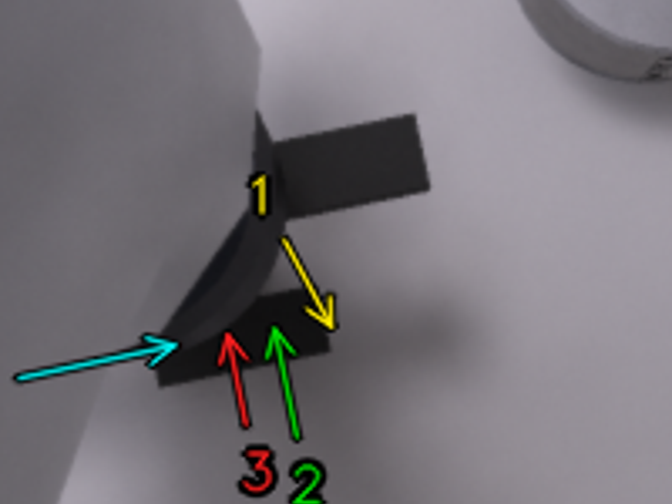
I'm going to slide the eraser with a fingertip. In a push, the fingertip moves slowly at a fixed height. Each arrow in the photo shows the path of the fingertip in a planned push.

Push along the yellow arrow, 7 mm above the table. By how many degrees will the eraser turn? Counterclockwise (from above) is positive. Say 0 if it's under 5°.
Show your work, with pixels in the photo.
The push goes from (284, 239) to (331, 326).
In the photo, it goes mostly down.
The center of mass is at (240, 336).
The push's line passes right of the center of mass.
Pushing down, right of the center of mass, turns it clockwise.
Answer: -37
